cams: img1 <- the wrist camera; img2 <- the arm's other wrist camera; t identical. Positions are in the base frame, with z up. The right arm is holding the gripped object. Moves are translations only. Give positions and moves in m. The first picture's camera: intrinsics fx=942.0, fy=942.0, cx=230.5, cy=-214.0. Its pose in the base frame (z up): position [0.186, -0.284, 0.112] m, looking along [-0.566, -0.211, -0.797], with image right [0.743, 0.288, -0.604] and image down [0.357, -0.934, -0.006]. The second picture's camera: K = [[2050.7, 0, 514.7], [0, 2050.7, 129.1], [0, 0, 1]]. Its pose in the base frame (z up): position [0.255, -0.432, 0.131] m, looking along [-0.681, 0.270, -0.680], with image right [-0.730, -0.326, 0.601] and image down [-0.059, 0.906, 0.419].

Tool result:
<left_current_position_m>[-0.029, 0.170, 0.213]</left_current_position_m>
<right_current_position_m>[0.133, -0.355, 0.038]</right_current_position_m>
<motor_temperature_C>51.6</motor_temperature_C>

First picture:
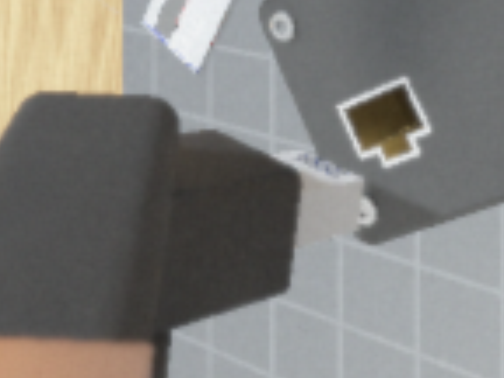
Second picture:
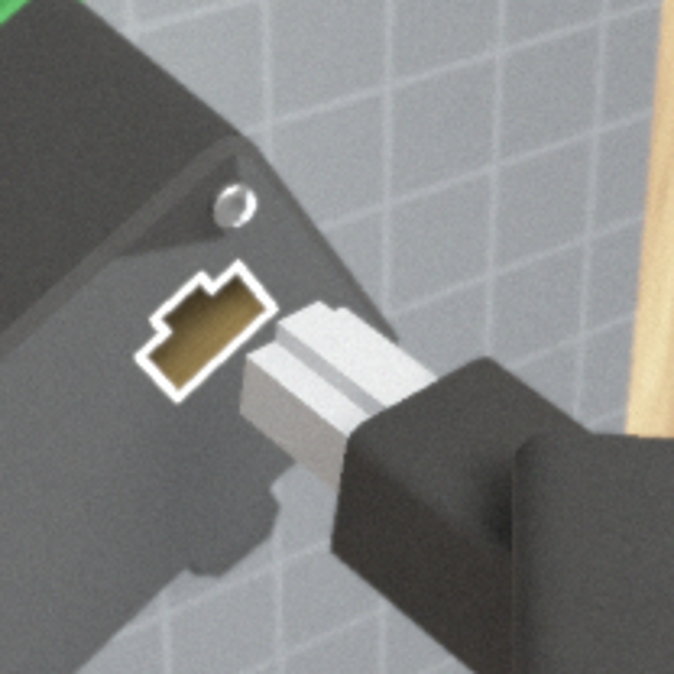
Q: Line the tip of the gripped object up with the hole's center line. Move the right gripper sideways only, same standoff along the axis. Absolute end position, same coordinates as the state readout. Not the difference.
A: [0.131, -0.350, 0.038]
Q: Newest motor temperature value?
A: 51.6 C
